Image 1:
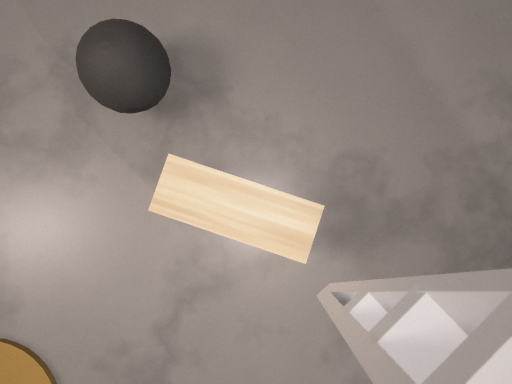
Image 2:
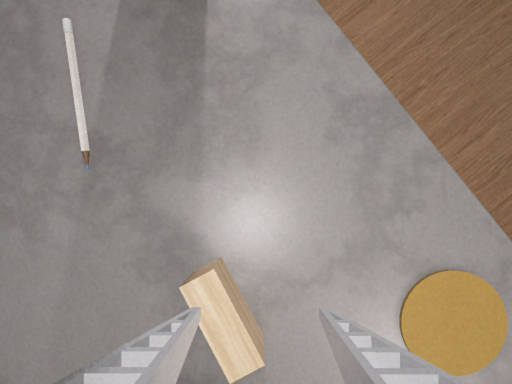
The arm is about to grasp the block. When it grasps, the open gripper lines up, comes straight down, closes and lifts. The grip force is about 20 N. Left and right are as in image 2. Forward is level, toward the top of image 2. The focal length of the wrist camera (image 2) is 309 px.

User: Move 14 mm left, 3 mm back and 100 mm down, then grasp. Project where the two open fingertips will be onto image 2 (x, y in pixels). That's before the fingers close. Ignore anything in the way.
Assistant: (207, 271) and (279, 271)

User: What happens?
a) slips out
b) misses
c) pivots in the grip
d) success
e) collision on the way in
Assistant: e
